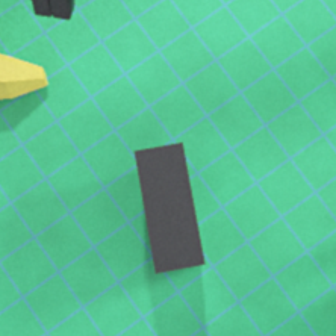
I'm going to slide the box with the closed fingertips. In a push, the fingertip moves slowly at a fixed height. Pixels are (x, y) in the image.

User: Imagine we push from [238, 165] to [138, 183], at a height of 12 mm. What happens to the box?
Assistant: It slides, and turns counterclockwise by about 45° (seen from above).
